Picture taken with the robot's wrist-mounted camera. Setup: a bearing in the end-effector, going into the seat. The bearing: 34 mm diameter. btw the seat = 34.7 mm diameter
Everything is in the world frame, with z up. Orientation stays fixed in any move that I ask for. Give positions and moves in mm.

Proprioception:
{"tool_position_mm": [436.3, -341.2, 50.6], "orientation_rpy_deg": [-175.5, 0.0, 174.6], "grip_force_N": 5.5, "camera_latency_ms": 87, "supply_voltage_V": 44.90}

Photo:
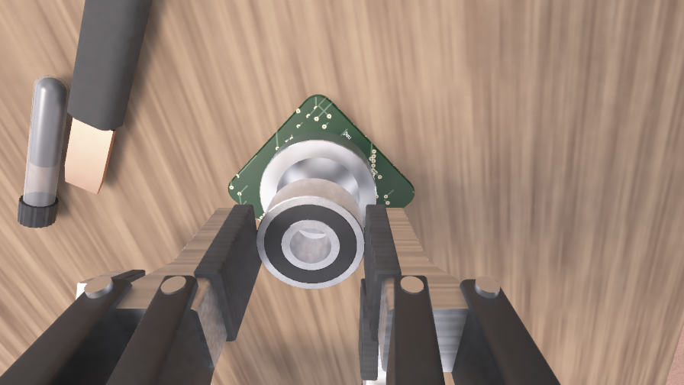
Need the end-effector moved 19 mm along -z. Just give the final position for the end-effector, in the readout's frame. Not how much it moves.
[436.3, -341.2, 31.6]
